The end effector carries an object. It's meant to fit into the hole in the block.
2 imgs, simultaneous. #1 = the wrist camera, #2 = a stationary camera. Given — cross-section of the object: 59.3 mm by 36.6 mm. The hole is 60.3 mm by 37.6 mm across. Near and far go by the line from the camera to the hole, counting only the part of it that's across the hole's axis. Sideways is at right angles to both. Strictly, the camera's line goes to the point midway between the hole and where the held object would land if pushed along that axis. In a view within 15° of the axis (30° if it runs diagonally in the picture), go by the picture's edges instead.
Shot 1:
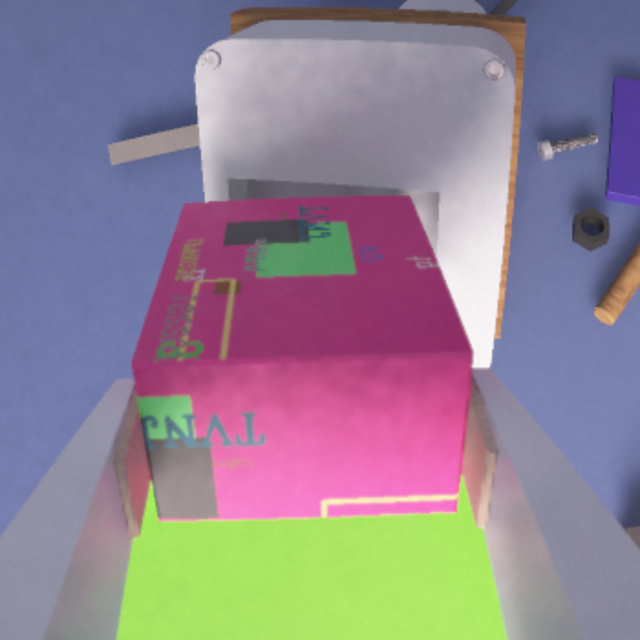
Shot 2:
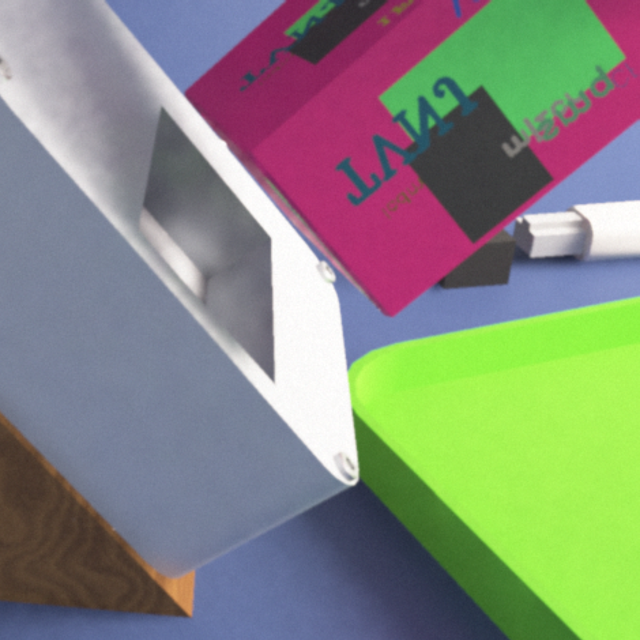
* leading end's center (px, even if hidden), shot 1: [299, 260]
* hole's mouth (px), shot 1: [331, 245]
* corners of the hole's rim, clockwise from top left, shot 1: [227, 178], [439, 192], [433, 314], [236, 294]
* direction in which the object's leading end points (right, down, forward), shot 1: [0.01, -0.57, 0.82]
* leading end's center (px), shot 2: [274, 195]
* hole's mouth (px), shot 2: [213, 233]
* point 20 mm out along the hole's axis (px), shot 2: [303, 172]
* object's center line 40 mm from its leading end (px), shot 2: [458, 38]
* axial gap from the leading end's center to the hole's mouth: 14.7 mm
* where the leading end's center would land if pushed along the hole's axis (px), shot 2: [208, 241]
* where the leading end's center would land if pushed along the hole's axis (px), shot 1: [312, 239]
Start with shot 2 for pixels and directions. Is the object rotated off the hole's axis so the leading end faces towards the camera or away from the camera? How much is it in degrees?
towards, 14°
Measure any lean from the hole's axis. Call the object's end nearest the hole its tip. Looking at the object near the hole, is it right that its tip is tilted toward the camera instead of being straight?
Yes
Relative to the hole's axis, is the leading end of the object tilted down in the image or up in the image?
down
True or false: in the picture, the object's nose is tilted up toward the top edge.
False
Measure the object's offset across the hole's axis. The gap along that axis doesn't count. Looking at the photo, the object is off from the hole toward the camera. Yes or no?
Yes
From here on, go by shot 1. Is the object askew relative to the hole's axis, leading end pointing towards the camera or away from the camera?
away
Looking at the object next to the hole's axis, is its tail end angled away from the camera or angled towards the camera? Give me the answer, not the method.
towards
